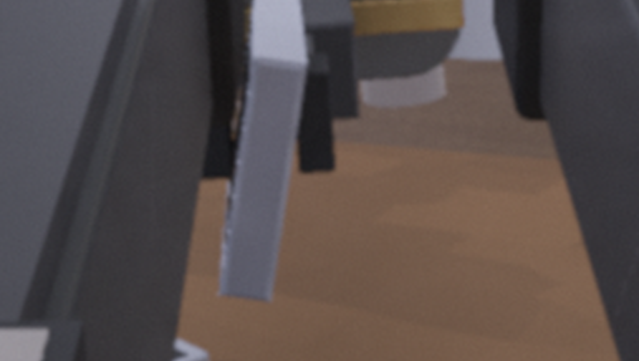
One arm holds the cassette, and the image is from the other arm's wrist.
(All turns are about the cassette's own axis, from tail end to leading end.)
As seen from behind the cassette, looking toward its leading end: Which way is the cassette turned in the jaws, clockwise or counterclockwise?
Counterclockwise

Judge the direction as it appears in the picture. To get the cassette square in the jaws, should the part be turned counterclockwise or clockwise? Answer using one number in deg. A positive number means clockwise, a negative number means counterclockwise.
-12

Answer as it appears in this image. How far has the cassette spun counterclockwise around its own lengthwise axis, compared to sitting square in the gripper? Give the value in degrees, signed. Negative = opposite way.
-12

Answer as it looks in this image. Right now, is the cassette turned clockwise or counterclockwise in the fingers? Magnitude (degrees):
Clockwise, 12 degrees
